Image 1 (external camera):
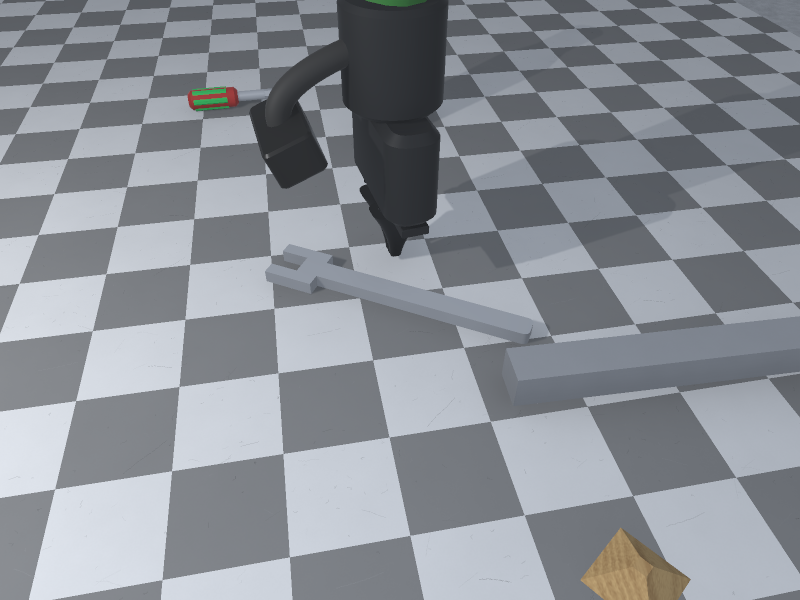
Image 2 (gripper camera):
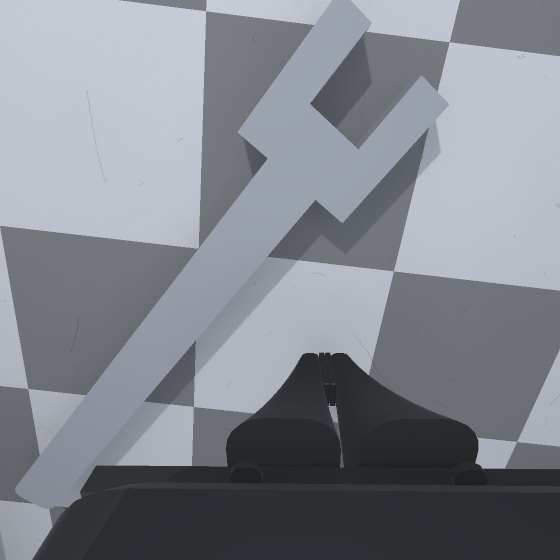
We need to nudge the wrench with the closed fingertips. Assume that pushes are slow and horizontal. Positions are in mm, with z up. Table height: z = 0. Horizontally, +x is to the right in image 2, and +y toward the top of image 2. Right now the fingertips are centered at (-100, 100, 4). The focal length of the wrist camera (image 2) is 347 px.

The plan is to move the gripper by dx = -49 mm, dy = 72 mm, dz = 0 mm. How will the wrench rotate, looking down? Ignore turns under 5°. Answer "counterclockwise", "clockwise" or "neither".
counterclockwise

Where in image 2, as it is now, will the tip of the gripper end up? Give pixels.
(125, 93)

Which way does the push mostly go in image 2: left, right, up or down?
up

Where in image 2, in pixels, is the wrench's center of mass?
(187, 307)

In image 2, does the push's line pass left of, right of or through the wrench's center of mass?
Right of it

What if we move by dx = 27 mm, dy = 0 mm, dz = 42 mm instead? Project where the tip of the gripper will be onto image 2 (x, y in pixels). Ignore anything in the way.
(497, 497)
